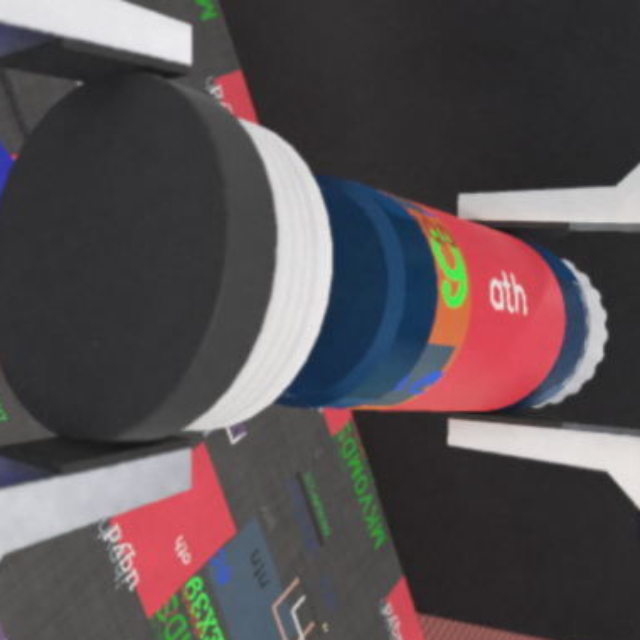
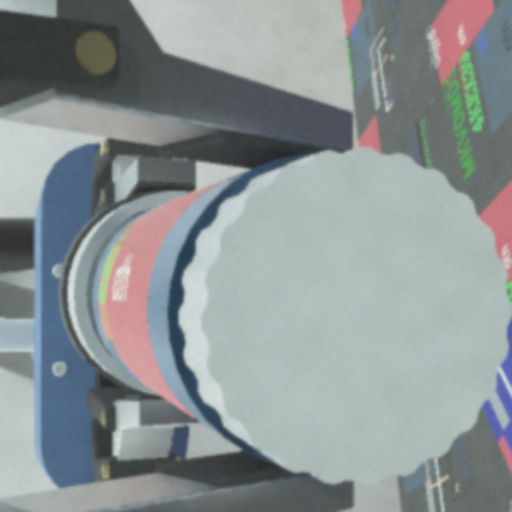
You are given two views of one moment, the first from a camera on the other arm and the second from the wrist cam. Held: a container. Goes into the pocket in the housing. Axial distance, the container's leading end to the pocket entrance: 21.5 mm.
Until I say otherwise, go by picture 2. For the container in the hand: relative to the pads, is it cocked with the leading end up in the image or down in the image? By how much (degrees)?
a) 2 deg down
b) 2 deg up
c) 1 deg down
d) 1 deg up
b
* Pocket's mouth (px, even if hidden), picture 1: (202, 272)
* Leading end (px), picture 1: (293, 288)
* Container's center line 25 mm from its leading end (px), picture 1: (370, 301)
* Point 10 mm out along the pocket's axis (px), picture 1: (242, 279)
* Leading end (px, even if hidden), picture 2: (190, 297)
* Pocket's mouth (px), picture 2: (180, 294)
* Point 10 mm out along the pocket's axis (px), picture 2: (189, 295)
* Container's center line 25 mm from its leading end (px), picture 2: (217, 300)
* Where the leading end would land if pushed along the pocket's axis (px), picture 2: (171, 295)
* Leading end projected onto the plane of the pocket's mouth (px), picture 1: (212, 273)
